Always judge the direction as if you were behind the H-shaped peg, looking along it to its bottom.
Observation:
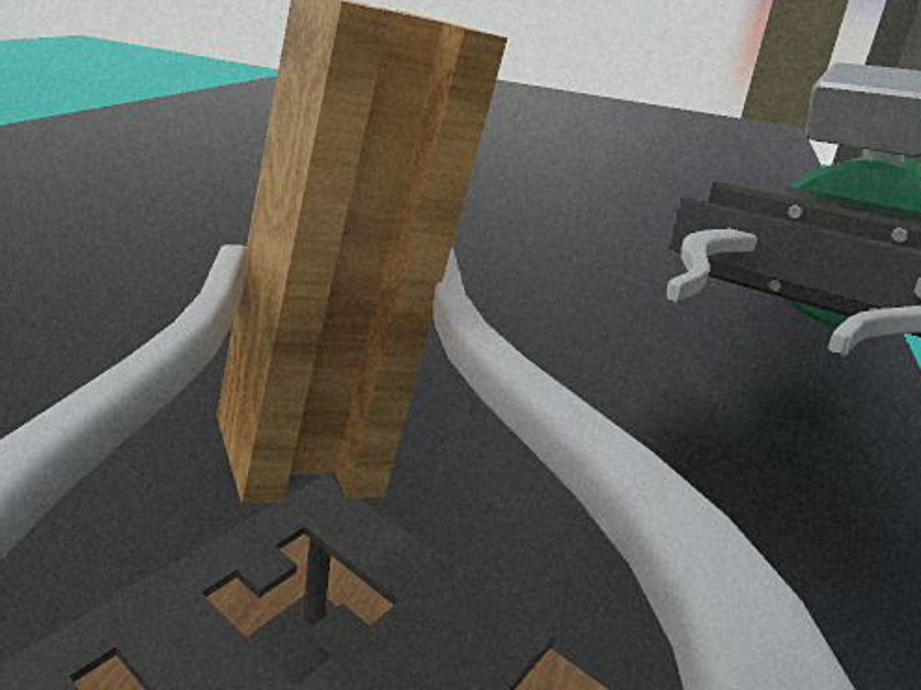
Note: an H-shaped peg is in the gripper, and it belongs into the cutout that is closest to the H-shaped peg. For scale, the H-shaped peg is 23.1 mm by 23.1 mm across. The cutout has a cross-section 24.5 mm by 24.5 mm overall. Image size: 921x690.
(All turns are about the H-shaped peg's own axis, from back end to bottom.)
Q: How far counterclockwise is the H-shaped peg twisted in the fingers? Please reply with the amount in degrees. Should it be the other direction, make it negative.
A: 20
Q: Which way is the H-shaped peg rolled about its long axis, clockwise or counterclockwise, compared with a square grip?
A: counterclockwise
